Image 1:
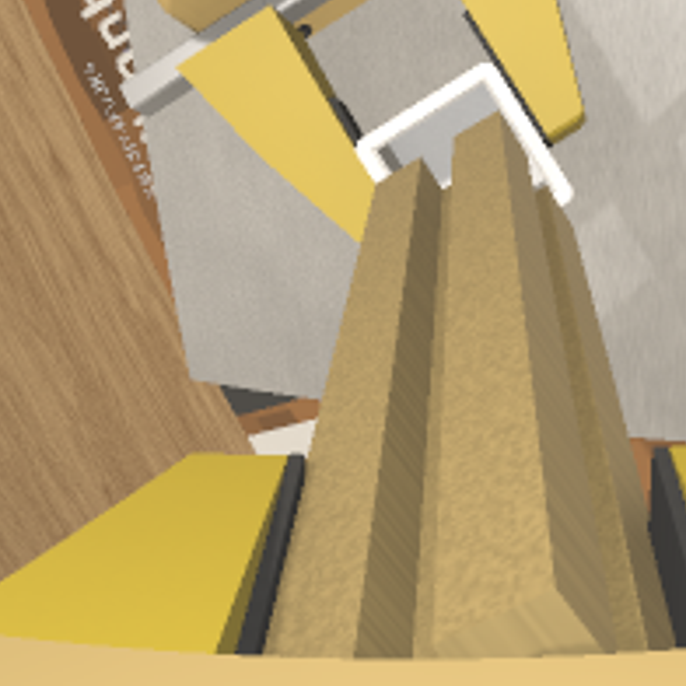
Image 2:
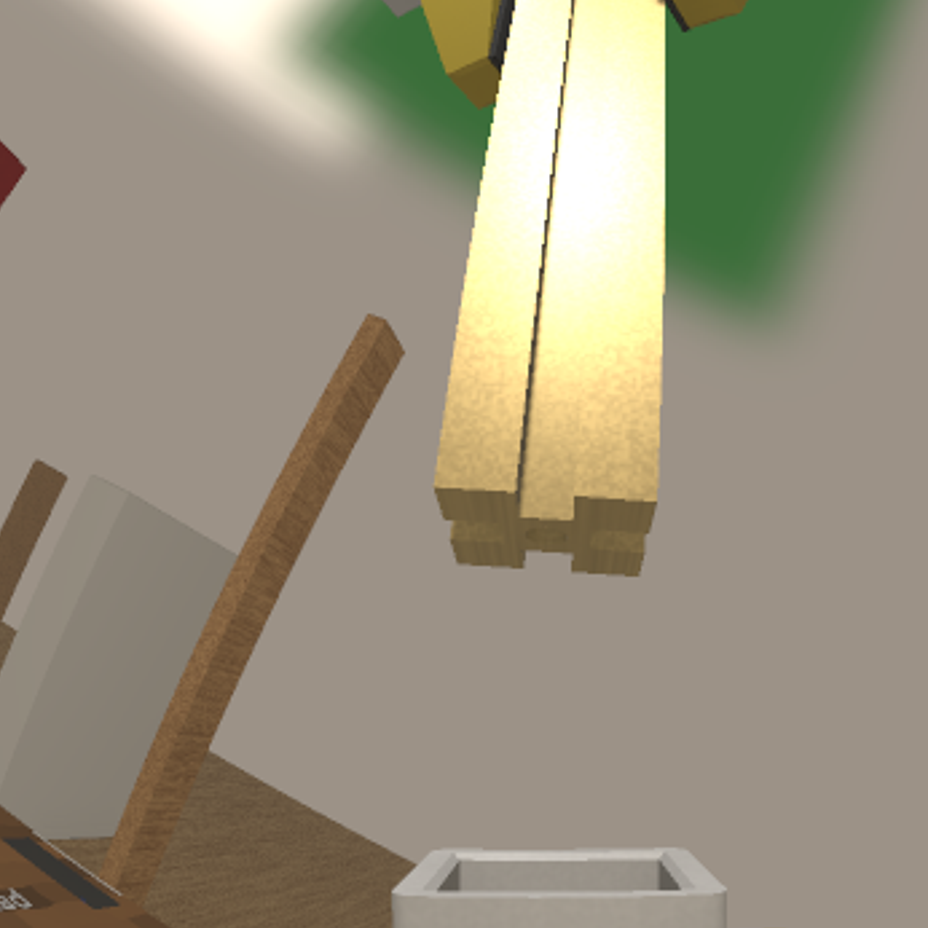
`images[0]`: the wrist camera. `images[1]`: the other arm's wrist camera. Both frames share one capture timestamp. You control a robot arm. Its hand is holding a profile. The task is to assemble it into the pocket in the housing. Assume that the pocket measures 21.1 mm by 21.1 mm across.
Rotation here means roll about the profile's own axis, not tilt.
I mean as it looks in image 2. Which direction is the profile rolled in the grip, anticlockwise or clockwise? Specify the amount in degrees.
30° clockwise
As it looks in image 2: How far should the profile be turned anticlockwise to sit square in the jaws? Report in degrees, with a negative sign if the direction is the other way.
+30
